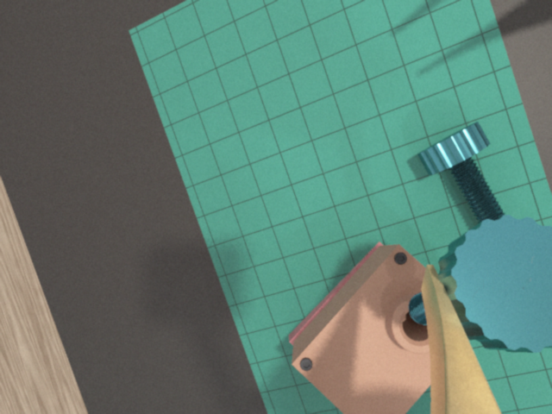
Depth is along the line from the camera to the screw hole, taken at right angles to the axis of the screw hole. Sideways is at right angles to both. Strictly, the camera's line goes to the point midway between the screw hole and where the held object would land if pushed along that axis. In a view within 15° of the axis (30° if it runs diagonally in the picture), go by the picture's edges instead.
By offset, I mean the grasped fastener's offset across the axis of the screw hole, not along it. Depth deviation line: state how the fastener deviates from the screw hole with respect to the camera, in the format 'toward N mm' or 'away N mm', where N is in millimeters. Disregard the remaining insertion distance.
toward 5 mm
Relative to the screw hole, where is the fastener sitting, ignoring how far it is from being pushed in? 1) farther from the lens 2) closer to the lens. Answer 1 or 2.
2
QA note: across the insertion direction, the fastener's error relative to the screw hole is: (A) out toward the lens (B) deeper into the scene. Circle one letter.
A
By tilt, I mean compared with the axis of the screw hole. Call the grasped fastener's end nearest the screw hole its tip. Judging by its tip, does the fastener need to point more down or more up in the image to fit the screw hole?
up
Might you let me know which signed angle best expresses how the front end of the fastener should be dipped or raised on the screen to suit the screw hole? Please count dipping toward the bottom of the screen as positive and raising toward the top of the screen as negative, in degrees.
-11°
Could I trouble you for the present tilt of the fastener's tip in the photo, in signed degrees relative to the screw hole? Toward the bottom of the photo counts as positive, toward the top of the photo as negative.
+11°
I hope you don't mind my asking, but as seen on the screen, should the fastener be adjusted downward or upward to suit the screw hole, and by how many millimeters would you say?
Downward, 8 mm
